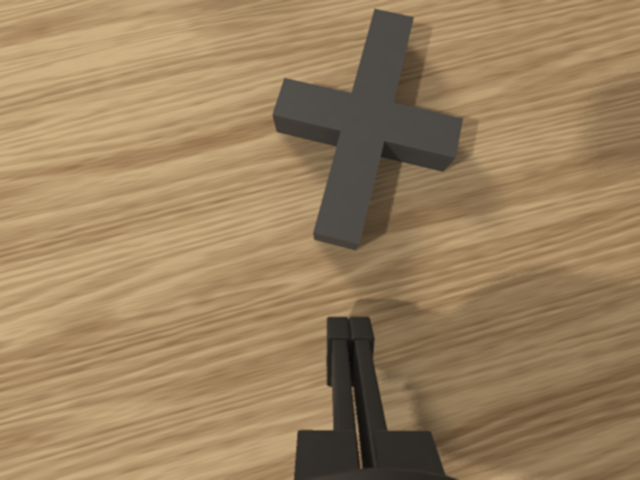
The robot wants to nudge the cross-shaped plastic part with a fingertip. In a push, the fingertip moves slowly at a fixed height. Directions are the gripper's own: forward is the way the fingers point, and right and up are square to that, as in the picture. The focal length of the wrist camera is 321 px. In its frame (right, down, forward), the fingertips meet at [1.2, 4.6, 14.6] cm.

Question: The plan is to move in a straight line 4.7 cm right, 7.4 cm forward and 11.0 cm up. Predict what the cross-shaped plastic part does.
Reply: It slides, and turns counterclockwise by about 40° (seen from above).

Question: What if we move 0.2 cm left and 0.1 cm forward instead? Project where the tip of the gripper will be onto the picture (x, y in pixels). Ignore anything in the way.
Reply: [343, 339]

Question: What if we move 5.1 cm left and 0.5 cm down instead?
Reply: [235, 348]
